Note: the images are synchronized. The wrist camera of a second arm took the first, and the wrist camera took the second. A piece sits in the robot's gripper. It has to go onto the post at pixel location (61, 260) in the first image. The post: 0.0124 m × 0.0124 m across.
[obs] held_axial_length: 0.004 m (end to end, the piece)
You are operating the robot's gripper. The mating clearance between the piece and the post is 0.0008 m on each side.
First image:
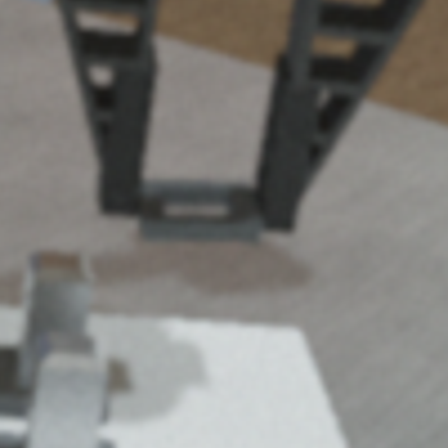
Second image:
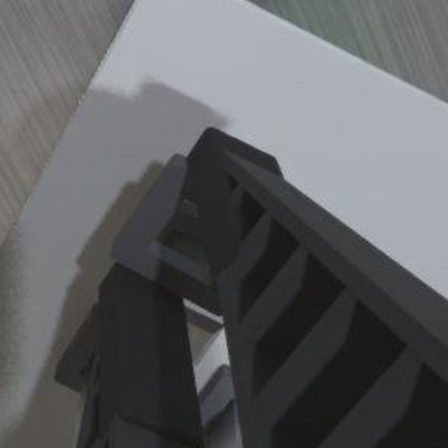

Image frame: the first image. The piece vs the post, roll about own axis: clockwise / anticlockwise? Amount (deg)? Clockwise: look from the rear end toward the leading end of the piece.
2.2° clockwise
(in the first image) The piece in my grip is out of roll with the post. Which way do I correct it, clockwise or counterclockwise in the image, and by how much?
Counterclockwise, by 2.2°.
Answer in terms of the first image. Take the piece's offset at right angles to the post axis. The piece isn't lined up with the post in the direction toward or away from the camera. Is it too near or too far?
Too far
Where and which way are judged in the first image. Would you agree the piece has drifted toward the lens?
No
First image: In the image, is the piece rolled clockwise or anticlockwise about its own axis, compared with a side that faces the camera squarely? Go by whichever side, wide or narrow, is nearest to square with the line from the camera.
anticlockwise
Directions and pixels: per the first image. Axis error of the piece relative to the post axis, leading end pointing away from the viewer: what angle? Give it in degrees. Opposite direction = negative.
-0.9
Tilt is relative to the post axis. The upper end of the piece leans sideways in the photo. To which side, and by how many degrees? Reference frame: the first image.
Left, 5.0°
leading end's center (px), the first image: (196, 220)
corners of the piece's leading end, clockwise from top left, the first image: (133, 197), (247, 200), (262, 244), (141, 241)
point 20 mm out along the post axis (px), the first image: (72, 168)
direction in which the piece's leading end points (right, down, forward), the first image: [0.04, 0.88, 0.46]
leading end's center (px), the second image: (199, 229)
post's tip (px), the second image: (185, 340)
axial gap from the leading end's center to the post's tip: 6.1 mm
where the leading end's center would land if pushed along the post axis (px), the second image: (198, 211)
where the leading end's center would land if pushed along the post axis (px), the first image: (192, 246)
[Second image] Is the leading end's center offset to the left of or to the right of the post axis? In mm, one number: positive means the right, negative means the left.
+3.3
